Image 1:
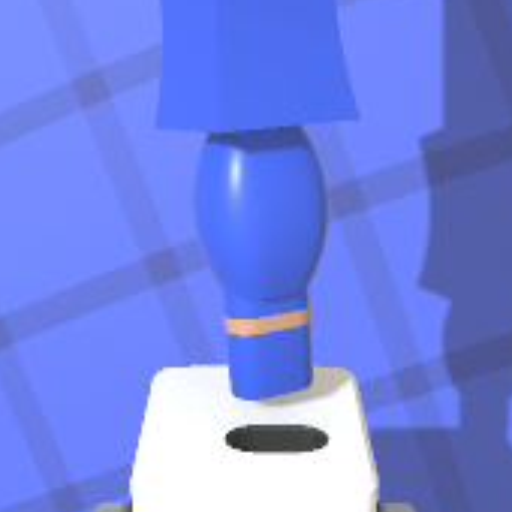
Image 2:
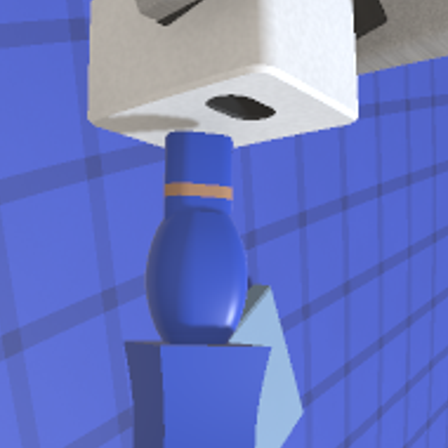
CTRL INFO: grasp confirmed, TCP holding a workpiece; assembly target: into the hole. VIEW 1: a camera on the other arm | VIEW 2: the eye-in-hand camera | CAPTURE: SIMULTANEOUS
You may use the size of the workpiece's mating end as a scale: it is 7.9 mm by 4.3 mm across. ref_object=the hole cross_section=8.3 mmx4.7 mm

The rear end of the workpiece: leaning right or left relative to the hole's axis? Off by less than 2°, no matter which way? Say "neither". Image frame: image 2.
neither
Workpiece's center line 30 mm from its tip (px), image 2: (193, 396)
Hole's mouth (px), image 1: (276, 438)
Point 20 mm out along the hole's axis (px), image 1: (278, 210)
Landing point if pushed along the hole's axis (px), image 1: (272, 408)
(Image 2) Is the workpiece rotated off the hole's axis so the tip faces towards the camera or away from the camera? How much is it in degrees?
Towards, 6°
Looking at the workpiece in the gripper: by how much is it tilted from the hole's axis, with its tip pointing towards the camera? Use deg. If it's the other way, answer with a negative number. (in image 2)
6
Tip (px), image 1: (272, 388)
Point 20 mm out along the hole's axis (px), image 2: (242, 285)
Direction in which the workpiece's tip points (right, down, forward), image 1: [0.07, 0.90, 0.43]
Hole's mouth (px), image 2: (241, 108)
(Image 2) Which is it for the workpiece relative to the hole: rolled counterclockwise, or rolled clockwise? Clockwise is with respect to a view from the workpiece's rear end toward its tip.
Counterclockwise
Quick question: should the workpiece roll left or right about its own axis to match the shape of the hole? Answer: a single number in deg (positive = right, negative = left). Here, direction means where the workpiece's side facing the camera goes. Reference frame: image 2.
28
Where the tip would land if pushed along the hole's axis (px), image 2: (199, 119)
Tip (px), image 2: (199, 136)
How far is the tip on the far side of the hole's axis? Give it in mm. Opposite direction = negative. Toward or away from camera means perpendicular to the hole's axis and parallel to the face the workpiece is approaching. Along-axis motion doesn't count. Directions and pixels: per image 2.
4
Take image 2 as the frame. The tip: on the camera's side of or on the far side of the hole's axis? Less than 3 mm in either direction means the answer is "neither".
Far side
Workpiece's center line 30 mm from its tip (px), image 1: (249, 52)
